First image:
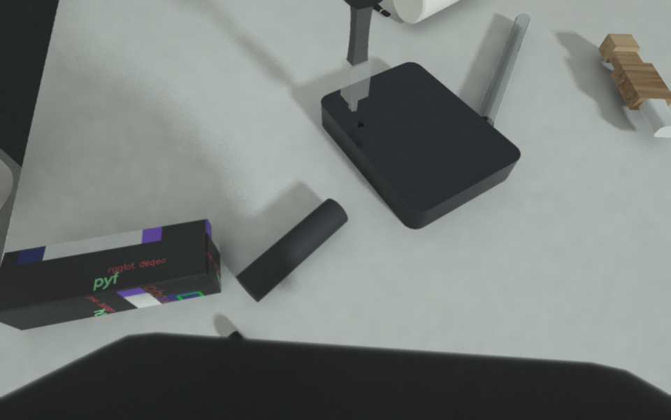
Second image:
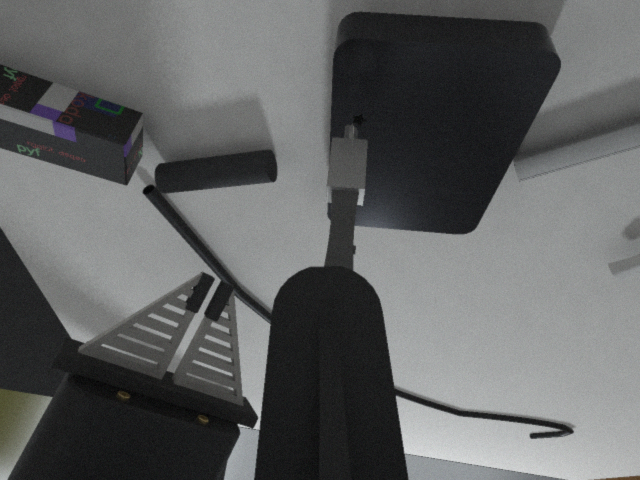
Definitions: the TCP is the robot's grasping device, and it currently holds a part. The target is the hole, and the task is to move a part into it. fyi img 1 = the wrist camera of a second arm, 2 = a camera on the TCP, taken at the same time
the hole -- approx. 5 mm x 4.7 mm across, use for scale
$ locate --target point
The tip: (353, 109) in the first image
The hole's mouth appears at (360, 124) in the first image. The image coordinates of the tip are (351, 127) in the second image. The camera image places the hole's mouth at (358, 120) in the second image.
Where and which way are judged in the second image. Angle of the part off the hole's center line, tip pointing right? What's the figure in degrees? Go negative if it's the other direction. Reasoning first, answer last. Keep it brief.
Tip at (351, 127)
30 mm back along its center line: (343, 210)
If it were straight, that would be at (344, 206)
The difference has a component of 0.1 px left
At about 4.05 px/mm, that's 0.1 / 4.05 = 0.0 mm
Its tail end leans asin(0.0 / 30) = 0° that way
So: 0
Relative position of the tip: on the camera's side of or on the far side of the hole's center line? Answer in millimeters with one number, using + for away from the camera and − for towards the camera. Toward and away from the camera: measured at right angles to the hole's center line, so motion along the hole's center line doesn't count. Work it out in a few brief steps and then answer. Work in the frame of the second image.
The second image: tip at (351, 127), hole at (358, 120)
The first image: tip at (353, 109), hole at (360, 124)
Let g be the gap along the axis, d the offset away from the second image's camera, and s the offset to the right in the second image
s ≈ -2.1 mm
In the second image it looks 2.0 mm out along the axis: 0.62 g + 0.79 d + 0.01 s = 2.0
In the first image it looks 5.9 mm out along the axis: 0.72 g - 0.55 d + 0.42 s = 5.9
Solving: g = 7.1 mm, d = -3.0 mm
So: -3.0
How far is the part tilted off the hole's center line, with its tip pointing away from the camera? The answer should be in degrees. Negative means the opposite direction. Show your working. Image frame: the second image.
Tip at (351, 127)
30 mm back along its center line: (343, 210)
If it were straight, that would be at (344, 206)
The difference has a component of 3.8 px away from the camera
At about 2.6 px/mm, that's 3.8 / 2.6 = 1.5 mm
Its tail end leans asin(1.5 / 30) = 3° that way, so its tip points towards the camera
So: -3
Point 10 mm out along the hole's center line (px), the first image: (361, 106)
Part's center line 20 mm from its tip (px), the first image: (356, 71)
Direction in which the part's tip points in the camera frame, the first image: [-0.02, 0.51, 0.86]
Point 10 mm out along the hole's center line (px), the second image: (357, 142)
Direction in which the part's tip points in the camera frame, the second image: [0.10, -0.84, 0.53]
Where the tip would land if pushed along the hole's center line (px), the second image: (352, 111)
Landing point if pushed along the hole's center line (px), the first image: (352, 122)
